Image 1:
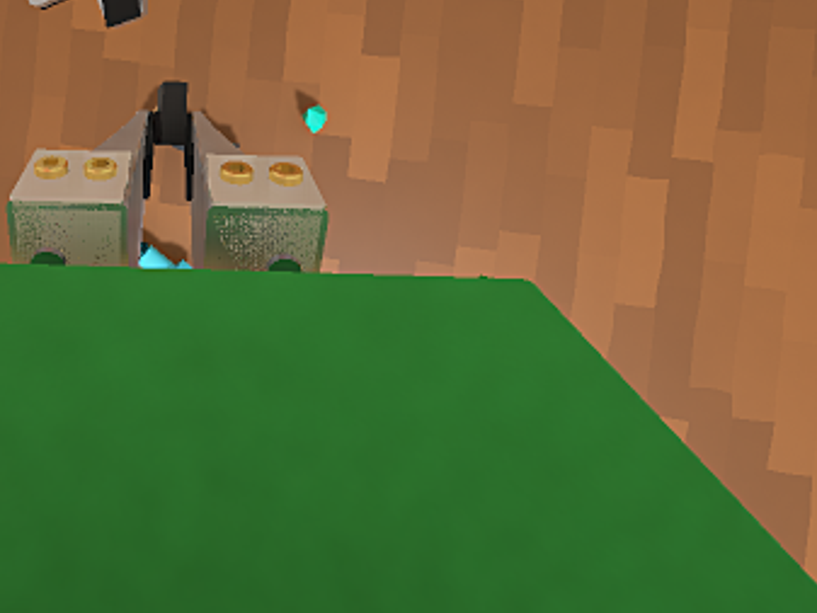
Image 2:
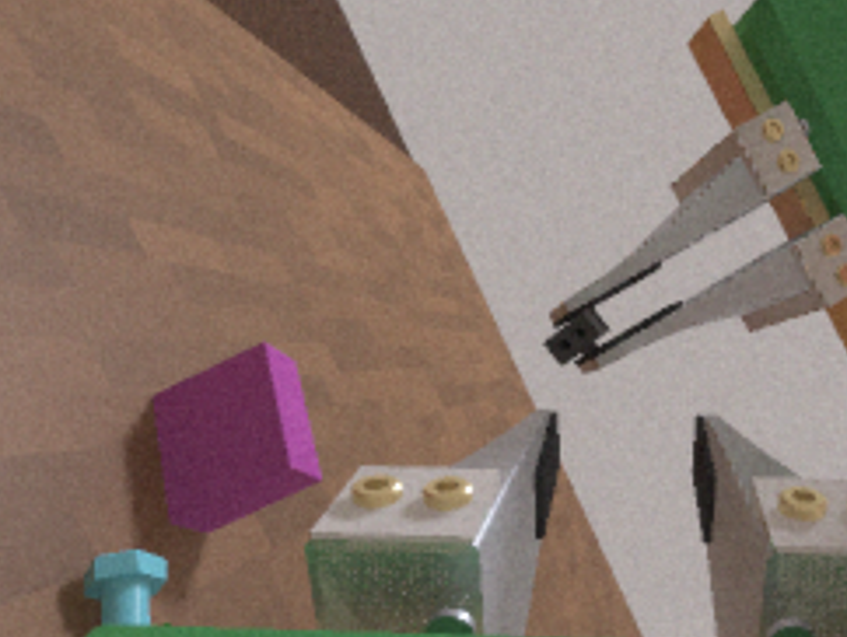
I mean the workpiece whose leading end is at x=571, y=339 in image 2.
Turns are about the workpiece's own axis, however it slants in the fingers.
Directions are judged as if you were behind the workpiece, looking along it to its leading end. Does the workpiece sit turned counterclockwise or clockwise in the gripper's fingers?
Clockwise
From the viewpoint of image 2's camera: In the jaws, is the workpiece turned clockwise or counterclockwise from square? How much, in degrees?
Counterclockwise, 8°
